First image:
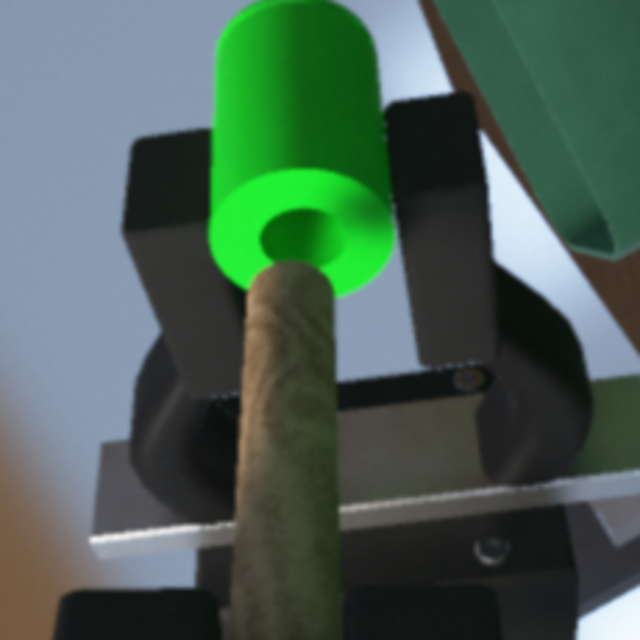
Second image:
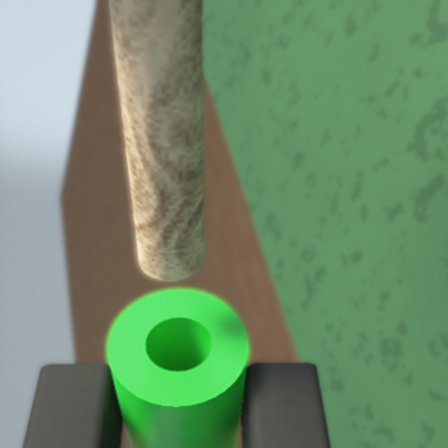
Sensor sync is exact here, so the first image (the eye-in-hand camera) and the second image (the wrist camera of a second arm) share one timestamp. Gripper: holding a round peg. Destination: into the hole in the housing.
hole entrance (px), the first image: (303, 240)
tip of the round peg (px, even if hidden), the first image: (292, 287)
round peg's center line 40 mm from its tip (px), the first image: (285, 619)
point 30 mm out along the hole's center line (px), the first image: (311, 465)
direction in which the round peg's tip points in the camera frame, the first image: [-0.04, -0.74, 0.67]
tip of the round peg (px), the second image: (172, 265)
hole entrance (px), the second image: (178, 343)
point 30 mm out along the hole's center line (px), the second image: (168, 175)
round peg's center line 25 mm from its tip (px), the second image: (160, 77)
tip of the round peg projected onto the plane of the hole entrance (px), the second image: (175, 317)
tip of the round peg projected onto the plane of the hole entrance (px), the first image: (289, 209)

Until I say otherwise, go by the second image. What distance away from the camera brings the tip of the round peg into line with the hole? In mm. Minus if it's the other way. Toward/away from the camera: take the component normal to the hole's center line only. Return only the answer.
-4.9

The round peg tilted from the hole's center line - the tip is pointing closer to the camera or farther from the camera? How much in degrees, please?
closer, 7 degrees

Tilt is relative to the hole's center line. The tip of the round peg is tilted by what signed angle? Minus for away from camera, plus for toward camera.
+7°
